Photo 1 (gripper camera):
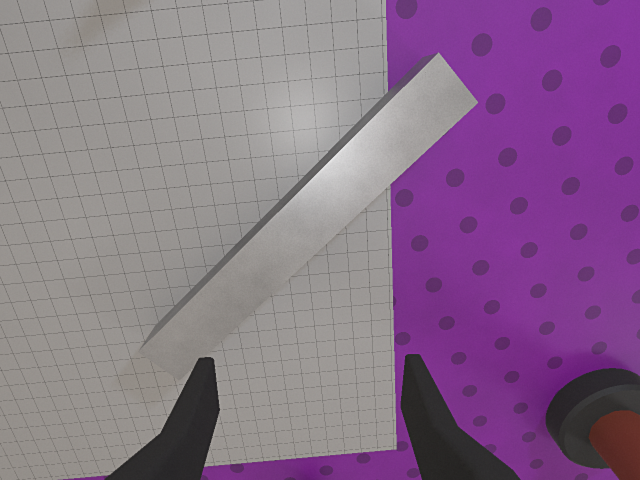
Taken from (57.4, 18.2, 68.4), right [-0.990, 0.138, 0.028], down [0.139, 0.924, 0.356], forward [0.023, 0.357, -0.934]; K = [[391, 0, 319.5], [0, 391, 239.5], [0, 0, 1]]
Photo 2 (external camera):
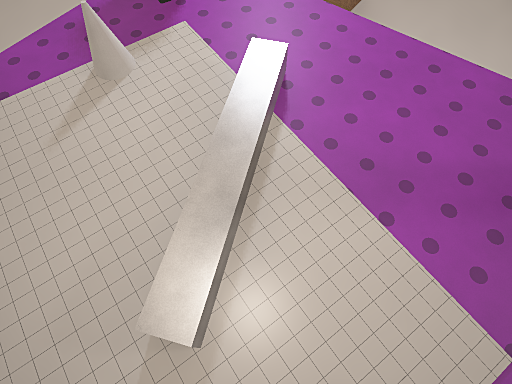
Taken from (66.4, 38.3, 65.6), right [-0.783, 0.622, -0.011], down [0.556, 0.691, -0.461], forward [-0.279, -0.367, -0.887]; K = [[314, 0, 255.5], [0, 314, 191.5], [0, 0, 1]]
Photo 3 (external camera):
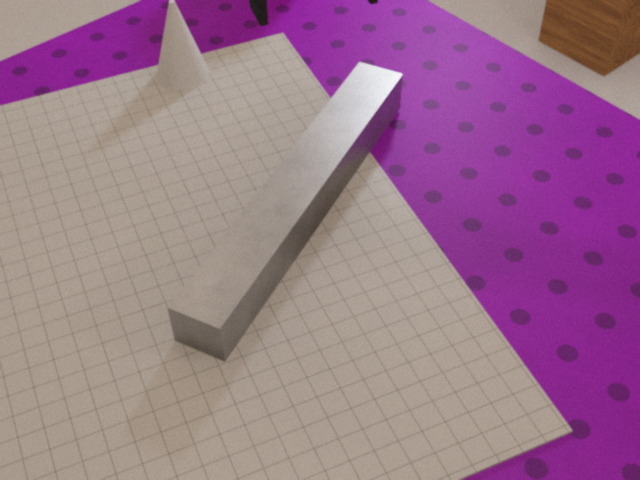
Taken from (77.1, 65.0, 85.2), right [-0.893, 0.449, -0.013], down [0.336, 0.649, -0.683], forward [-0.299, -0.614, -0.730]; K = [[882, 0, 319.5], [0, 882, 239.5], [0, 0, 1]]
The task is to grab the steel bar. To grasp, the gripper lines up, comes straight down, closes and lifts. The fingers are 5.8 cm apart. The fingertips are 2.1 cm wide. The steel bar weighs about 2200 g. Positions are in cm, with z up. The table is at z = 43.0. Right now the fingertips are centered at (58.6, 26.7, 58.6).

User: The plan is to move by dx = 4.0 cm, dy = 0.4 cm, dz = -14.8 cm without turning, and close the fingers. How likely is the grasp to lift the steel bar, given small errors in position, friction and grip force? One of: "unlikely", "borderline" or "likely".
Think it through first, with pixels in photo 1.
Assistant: Open fingertips: (207, 243) and (294, 242)
Their height above the table: 0.8 cm
Way in: a finger hits the steel bar at (295, 271).
Answer: unlikely

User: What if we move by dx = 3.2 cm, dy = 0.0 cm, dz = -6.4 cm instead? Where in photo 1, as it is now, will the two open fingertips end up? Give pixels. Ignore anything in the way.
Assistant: (179, 298) and (304, 296)

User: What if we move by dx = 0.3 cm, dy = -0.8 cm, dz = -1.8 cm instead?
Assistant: (213, 330) and (380, 328)

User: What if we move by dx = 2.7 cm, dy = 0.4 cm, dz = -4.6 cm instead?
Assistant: (179, 326) and (315, 324)

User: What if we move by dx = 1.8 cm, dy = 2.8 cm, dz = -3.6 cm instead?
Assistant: (209, 384) and (346, 381)

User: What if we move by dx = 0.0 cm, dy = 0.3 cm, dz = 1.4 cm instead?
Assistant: (208, 431) and (414, 427)

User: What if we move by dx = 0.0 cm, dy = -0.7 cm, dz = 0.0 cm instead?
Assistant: (211, 366) and (401, 363)

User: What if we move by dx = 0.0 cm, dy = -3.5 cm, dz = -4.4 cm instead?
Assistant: (220, 232) and (371, 231)

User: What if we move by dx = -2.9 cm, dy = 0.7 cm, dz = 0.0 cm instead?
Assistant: (314, 392) and (495, 388)
